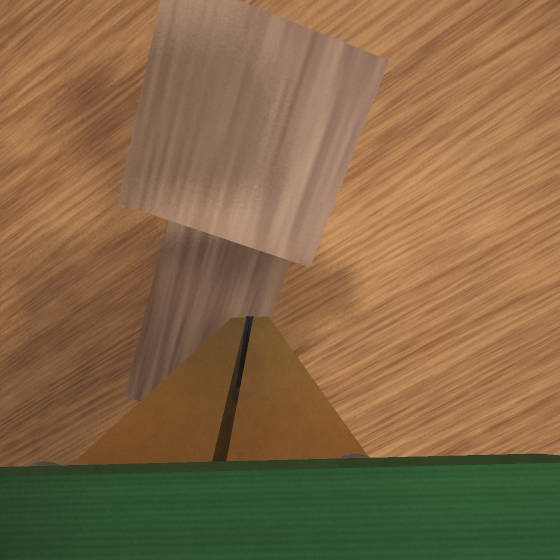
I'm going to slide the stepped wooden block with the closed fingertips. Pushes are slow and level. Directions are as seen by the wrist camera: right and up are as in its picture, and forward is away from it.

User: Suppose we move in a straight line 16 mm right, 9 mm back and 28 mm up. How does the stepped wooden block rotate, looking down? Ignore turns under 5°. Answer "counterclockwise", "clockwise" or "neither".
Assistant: counterclockwise

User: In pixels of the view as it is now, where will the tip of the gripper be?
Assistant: (310, 220)
